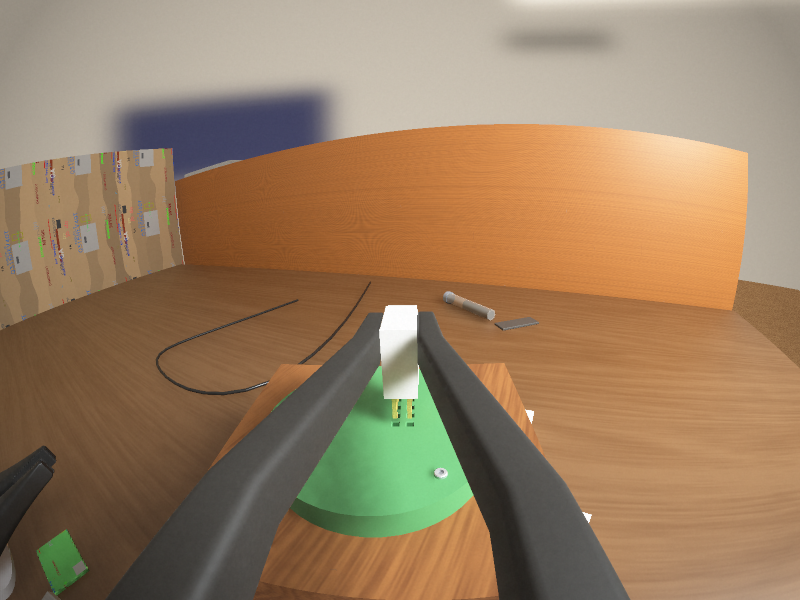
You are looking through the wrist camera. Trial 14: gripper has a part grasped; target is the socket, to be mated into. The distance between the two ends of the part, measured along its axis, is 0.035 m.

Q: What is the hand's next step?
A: It's lined up and straight, so guide it straight in.
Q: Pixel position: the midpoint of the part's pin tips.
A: [403, 404]
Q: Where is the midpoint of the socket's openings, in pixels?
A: [403, 411]
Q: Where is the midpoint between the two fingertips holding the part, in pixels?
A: [401, 326]
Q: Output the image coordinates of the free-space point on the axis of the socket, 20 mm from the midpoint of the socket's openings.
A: [401, 364]
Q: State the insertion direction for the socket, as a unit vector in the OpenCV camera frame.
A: [0.04, 0.95, 0.31]
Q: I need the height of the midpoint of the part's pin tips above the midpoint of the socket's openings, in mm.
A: 3.1 mm
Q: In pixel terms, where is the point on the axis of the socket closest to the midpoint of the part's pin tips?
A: [403, 404]
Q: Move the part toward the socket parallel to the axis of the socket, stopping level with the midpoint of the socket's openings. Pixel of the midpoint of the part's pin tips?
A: [403, 410]
